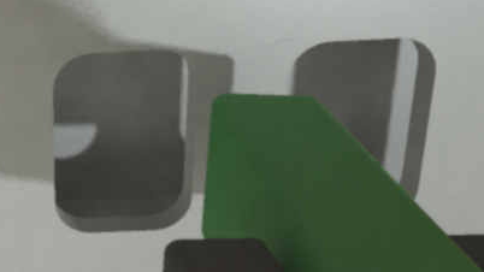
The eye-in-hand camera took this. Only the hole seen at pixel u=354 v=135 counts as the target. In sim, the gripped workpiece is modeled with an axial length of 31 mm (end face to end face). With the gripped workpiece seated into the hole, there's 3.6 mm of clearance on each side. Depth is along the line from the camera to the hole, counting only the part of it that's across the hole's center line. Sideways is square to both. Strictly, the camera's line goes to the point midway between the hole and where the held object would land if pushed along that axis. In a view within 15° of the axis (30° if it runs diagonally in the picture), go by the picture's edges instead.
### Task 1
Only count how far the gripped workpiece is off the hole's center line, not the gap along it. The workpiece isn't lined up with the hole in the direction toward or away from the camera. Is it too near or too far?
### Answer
Too near

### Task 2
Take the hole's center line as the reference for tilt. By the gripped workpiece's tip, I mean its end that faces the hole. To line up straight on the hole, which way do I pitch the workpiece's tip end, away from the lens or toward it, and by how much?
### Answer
Toward the lens, 5°

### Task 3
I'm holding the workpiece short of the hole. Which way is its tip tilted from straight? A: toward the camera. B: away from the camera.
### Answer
B

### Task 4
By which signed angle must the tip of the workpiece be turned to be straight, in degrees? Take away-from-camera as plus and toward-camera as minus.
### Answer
-5°

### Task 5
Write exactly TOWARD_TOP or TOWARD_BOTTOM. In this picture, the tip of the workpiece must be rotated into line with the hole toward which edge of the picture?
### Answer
TOWARD_BOTTOM

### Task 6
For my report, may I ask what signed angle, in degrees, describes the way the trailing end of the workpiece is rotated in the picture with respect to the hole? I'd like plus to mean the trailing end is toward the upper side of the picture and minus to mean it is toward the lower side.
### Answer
-5°
